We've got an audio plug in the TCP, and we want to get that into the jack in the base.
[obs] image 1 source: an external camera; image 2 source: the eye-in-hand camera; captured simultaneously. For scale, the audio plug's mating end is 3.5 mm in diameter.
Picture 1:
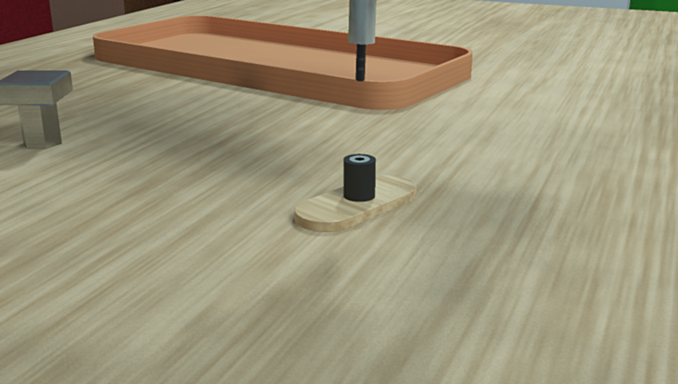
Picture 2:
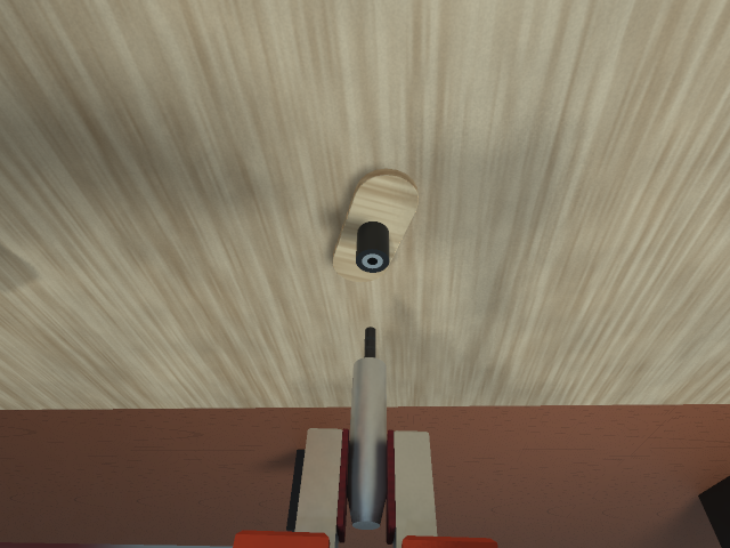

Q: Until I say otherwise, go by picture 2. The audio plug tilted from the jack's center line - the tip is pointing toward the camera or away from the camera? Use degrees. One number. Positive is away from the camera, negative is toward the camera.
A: 3.2
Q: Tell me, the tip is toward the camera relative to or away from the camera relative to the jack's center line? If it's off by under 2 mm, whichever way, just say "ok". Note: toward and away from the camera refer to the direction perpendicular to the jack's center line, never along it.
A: ok
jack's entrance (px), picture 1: (359, 159)
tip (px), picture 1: (360, 81)
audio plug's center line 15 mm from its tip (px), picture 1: (361, 39)
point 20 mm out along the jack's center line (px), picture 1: (360, 107)
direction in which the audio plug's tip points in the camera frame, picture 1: [-0.03, 0.95, 0.32]
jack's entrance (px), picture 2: (372, 261)
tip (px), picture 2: (370, 329)
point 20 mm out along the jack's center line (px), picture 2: (371, 304)
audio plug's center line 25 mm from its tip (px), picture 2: (368, 400)
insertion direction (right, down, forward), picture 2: [0.03, -0.74, 0.68]
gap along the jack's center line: 30 mm
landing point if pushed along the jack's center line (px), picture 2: (372, 261)
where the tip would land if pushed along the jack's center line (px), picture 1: (359, 158)
